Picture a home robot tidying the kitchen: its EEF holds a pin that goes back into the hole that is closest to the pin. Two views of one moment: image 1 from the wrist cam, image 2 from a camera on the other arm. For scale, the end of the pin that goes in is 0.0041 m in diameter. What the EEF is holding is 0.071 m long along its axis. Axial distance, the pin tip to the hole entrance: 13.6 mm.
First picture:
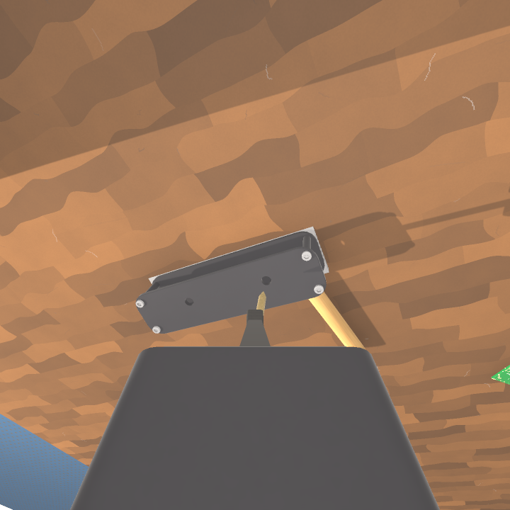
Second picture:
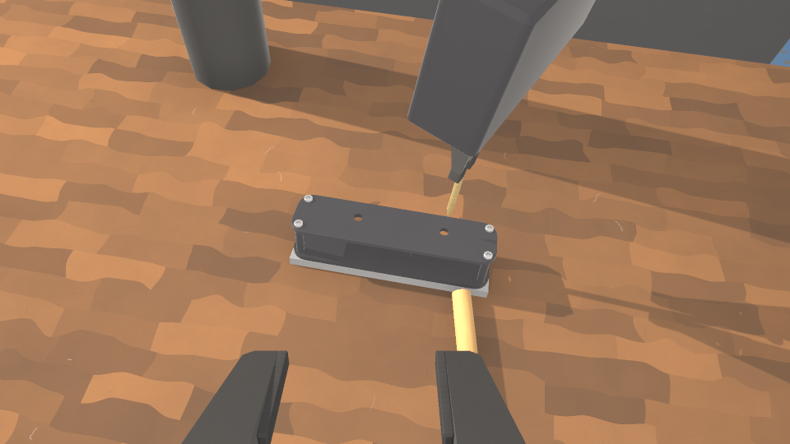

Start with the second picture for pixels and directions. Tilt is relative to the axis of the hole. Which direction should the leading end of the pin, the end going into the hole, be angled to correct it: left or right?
right

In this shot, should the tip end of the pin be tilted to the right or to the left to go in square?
It should be tilted to the right.
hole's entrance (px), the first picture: (266, 280)
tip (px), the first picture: (263, 291)
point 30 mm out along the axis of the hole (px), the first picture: (258, 309)
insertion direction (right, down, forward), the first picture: [0.16, -0.43, 0.89]
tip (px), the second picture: (448, 216)
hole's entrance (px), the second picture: (444, 231)
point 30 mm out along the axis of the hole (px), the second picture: (451, 197)
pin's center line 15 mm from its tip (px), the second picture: (453, 198)
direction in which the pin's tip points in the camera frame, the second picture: [-0.15, 0.69, 0.70]
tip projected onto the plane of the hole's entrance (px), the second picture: (444, 231)
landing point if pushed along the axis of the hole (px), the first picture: (266, 279)
